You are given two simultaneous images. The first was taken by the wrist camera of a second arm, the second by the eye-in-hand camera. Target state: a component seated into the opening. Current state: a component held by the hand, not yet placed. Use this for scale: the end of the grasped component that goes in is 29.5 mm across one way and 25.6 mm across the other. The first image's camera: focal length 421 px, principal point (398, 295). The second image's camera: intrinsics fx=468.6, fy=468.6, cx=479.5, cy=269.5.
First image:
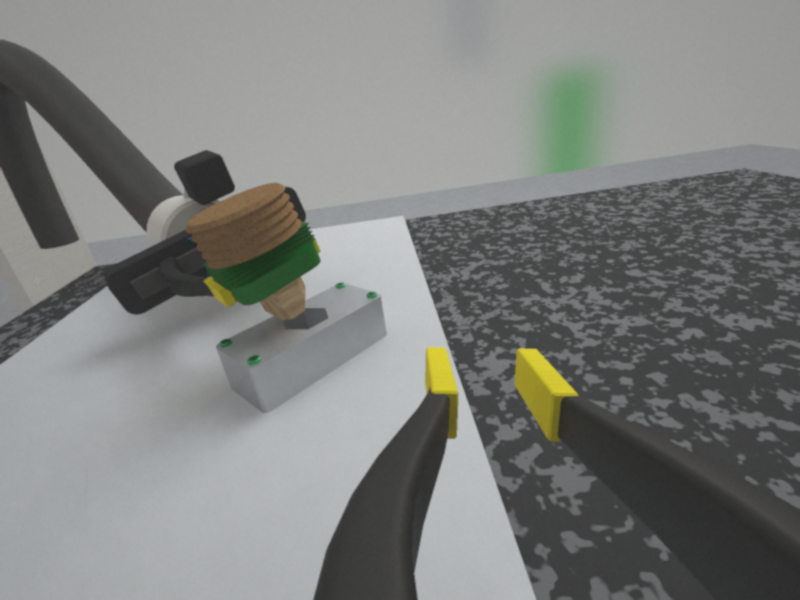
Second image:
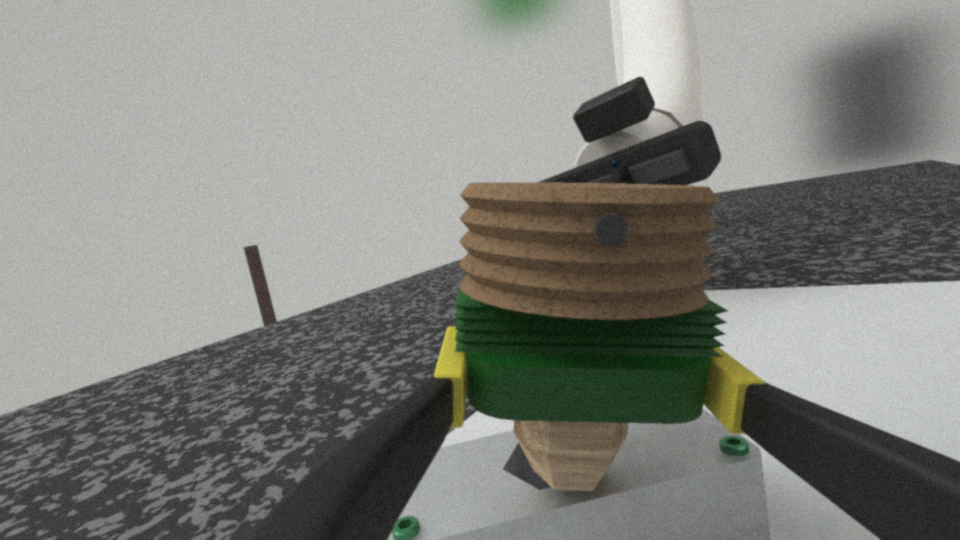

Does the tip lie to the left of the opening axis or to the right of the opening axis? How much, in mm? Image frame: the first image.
6.2 mm left

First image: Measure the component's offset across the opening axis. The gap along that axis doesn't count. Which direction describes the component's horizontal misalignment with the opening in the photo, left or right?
Left

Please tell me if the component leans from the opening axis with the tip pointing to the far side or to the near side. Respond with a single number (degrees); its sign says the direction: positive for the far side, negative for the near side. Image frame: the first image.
+1

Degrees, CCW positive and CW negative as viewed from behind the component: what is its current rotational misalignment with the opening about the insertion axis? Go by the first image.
-8°

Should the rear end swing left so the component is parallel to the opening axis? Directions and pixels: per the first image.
no

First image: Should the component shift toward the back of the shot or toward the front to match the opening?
Toward the front

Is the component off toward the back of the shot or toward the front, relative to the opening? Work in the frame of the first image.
Toward the back
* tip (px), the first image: (293, 311)
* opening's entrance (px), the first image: (305, 318)
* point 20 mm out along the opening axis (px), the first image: (298, 289)
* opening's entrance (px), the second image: (554, 456)
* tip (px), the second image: (568, 470)
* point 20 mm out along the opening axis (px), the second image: (543, 391)
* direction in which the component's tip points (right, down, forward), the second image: [-0.01, 0.98, 0.20]
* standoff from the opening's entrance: 2.0 mm
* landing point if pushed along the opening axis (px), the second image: (569, 477)
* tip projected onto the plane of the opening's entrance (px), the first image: (293, 314)

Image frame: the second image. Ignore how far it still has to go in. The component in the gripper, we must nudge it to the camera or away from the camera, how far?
Away from the camera, 10.8 mm.

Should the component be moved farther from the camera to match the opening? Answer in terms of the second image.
Yes

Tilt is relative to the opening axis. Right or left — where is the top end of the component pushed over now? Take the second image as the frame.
It is pushed over to the right.

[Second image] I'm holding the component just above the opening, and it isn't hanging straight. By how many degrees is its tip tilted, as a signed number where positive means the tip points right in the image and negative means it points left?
-12°

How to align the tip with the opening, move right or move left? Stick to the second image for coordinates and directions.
left

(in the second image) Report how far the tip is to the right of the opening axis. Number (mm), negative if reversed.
+3.0
